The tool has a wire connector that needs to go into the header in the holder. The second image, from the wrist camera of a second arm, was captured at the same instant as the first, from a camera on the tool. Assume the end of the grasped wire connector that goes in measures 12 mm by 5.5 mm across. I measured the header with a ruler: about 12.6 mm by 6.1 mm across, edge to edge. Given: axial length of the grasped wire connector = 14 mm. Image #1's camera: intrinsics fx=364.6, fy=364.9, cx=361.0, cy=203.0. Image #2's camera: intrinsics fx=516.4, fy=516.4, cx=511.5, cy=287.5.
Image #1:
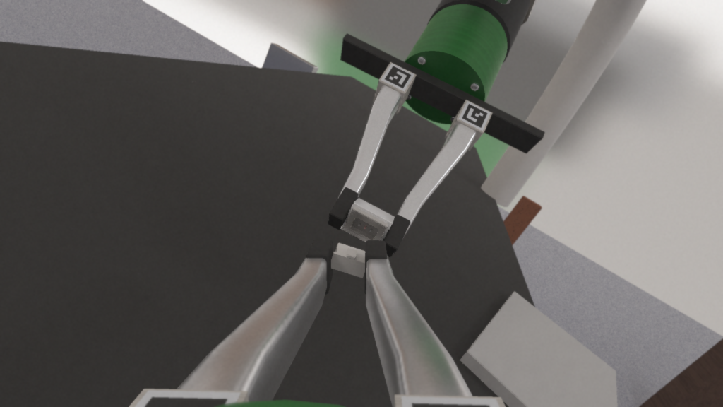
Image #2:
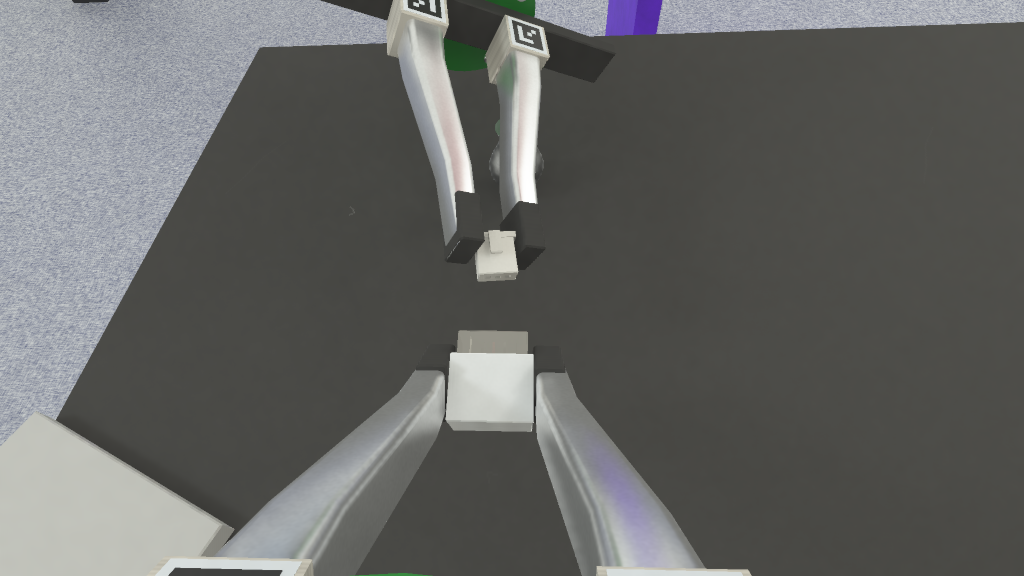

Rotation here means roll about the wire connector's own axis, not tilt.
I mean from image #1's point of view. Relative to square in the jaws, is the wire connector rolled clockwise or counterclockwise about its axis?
Clockwise
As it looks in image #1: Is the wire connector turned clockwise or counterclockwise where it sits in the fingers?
Clockwise
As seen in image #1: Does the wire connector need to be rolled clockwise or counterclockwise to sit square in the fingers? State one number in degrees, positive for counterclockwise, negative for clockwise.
18
